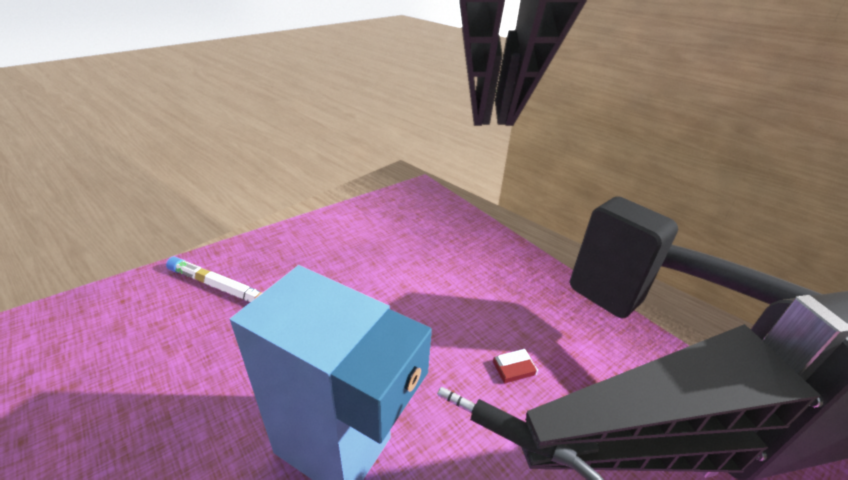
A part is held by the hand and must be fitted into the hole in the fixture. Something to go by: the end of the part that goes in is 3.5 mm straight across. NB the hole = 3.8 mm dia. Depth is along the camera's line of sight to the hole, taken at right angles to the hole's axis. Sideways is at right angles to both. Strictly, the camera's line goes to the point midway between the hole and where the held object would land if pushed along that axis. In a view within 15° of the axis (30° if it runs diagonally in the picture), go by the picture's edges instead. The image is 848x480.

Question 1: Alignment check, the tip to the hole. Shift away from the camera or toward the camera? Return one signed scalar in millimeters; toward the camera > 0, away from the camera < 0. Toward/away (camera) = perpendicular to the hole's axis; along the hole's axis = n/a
0.3

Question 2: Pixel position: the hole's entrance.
[414, 379]

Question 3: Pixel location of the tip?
[438, 390]

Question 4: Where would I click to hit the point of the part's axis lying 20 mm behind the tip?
[491, 417]

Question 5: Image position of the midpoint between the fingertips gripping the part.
[528, 440]

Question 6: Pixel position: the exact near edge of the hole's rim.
[413, 379]

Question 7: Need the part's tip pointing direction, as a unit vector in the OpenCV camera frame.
[-0.87, -0.32, 0.37]

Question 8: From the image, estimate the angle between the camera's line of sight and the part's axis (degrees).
77.6

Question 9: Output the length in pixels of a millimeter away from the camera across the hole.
0.8

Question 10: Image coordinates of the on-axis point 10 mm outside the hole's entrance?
[439, 392]

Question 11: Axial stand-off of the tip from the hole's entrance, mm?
9.7 mm

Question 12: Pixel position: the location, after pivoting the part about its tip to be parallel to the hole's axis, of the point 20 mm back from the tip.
[491, 417]

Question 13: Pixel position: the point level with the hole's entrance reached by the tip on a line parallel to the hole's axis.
[415, 378]

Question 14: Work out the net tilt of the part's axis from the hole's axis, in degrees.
0.0
